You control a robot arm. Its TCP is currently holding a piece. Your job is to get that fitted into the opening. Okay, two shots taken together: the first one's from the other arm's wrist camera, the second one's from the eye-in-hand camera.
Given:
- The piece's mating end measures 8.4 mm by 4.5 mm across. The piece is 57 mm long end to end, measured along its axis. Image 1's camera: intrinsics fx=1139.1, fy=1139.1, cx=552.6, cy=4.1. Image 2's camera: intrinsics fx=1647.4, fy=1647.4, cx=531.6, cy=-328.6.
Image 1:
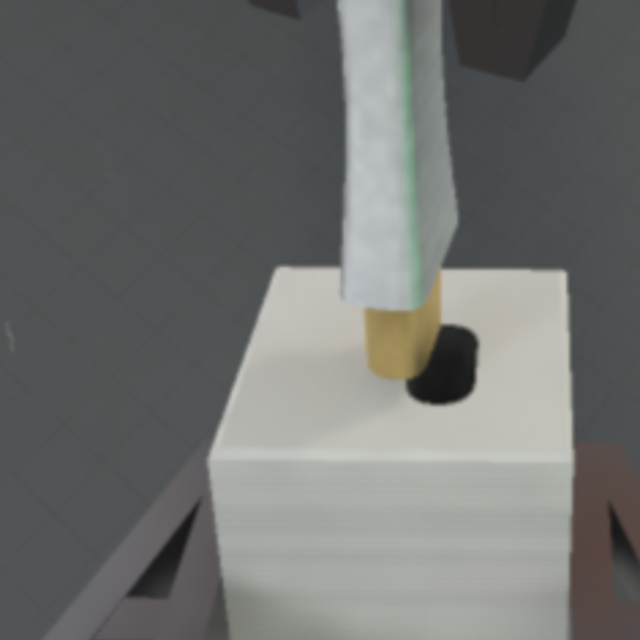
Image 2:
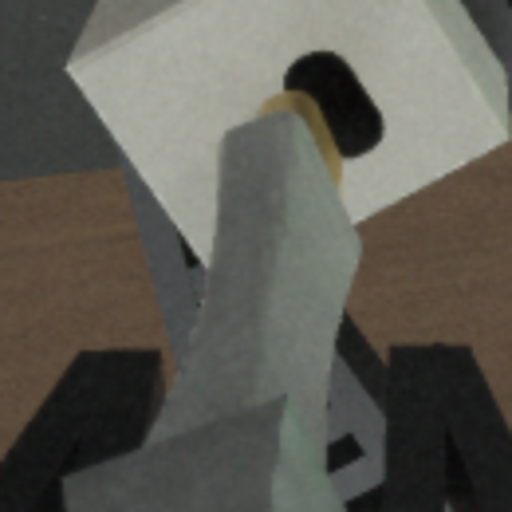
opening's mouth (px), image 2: (334, 105)
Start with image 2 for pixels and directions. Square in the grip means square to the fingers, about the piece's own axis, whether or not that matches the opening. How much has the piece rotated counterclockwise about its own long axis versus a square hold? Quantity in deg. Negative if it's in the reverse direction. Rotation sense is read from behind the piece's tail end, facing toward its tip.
22.0
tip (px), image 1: (405, 343)
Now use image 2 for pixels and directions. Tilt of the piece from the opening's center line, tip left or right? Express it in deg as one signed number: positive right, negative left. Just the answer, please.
0.0
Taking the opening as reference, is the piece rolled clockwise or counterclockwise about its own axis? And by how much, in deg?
clockwise, 8.5°
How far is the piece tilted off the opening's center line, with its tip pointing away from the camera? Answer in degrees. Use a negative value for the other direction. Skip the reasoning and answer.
0.0
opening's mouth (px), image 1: (443, 362)
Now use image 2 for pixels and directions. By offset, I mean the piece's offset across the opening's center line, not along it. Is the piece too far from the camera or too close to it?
Too far from the camera, by 2.0 mm.
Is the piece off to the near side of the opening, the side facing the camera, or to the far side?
far
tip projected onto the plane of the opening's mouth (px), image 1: (405, 365)
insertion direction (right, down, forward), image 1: [-0.02, 0.92, 0.38]
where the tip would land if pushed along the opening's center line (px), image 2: (303, 126)
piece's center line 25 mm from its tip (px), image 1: (394, 42)
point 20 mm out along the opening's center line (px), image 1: (438, 132)
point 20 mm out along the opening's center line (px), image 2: (312, 259)
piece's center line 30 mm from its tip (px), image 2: (254, 410)
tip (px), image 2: (301, 139)
